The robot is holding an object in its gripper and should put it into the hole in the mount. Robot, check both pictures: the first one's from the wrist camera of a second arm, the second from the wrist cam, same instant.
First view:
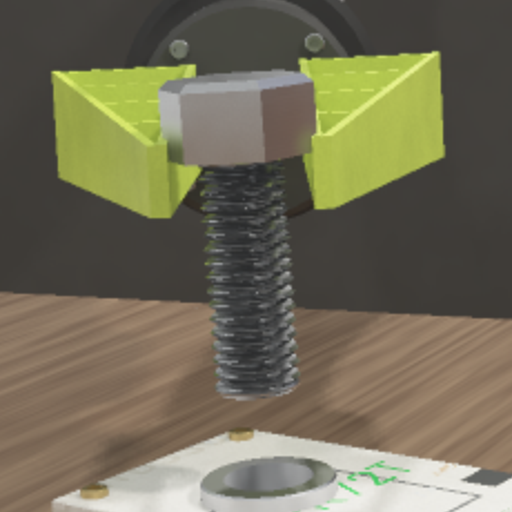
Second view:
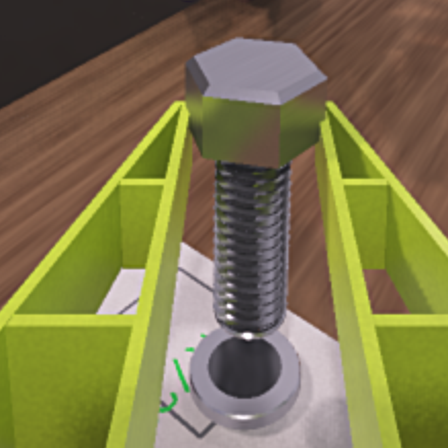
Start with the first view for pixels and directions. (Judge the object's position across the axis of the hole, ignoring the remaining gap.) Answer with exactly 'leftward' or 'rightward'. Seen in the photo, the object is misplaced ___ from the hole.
leftward
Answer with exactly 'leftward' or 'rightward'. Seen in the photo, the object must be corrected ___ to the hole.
rightward
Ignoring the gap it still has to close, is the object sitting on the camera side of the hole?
No
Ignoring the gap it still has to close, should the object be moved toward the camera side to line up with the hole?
Yes
